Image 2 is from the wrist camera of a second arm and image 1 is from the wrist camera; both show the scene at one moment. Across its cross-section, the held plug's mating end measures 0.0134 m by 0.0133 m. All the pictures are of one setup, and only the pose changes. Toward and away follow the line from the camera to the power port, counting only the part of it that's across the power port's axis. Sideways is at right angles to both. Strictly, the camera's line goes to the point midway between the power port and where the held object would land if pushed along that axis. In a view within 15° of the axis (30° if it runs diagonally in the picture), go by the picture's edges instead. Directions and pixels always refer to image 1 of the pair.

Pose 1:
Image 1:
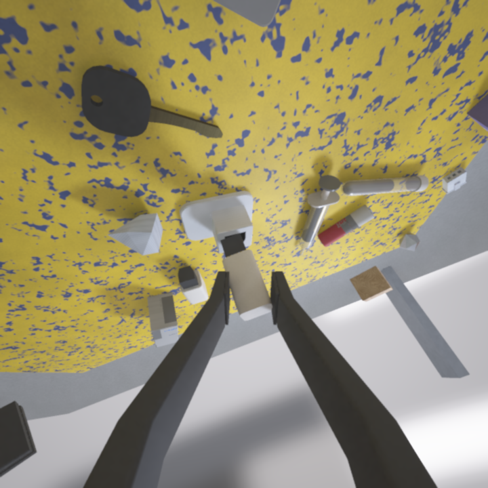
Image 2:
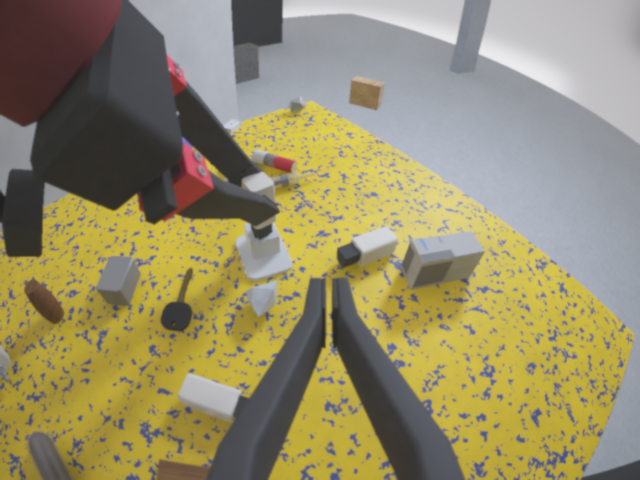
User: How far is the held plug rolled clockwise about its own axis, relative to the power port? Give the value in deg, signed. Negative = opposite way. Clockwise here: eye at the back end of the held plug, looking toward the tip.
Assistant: -13
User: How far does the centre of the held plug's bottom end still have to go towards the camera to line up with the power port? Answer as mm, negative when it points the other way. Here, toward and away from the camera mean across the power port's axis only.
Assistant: 0.0
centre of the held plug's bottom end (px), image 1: [232, 241]

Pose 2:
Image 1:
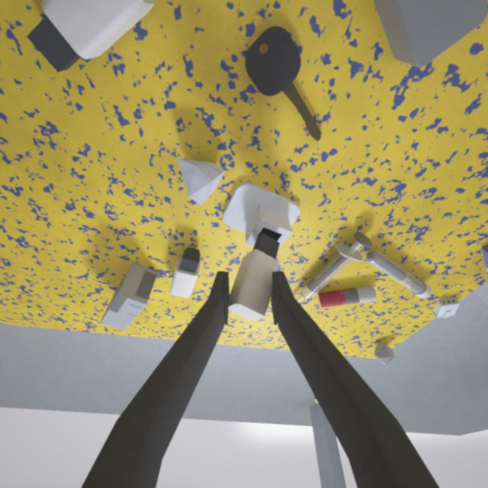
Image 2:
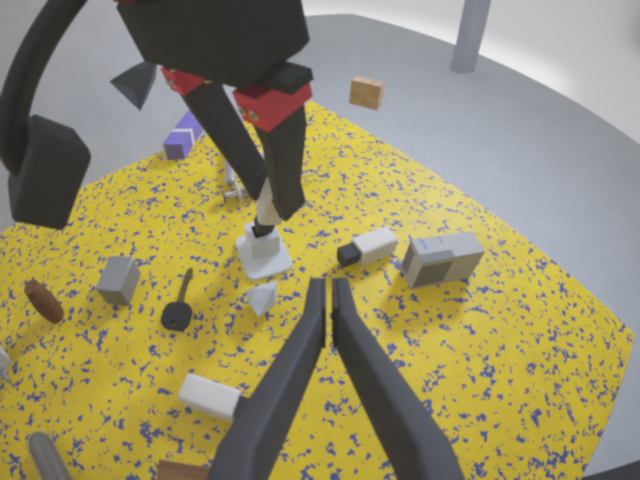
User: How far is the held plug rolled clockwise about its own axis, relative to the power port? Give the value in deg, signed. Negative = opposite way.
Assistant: 5
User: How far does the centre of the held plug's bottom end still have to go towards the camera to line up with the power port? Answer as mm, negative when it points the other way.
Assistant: 0.7
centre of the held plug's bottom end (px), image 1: [266, 241]

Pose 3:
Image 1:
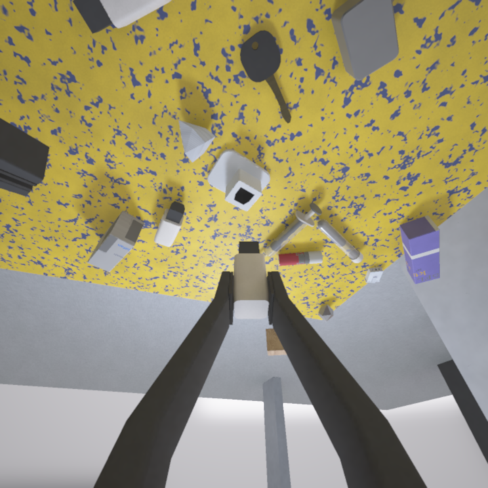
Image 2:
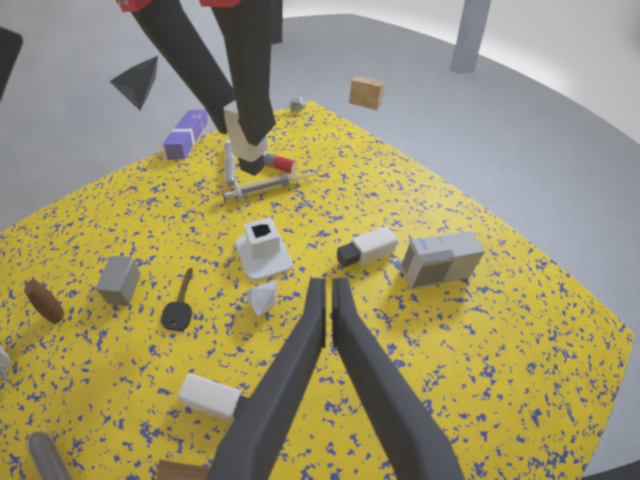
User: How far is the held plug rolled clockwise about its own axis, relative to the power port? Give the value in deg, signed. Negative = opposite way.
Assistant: -34
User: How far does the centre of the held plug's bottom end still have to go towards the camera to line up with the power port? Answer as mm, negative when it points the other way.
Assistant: 2.6
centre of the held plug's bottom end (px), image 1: [248, 248]

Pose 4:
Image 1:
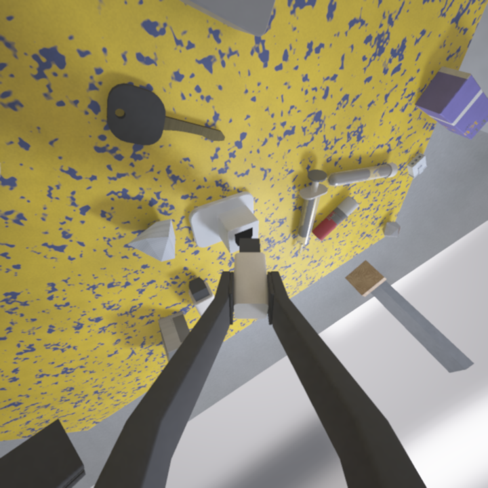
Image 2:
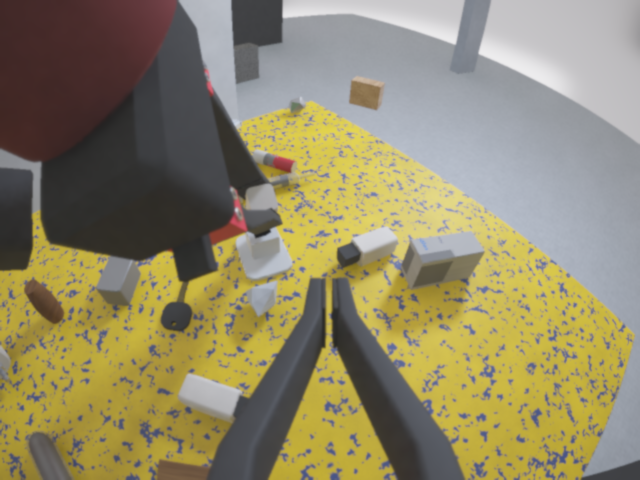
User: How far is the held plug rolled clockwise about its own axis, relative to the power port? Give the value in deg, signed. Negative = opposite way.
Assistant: 2
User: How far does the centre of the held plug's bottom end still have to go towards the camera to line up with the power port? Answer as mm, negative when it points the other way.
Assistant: -0.1
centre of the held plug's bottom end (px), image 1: [249, 244]
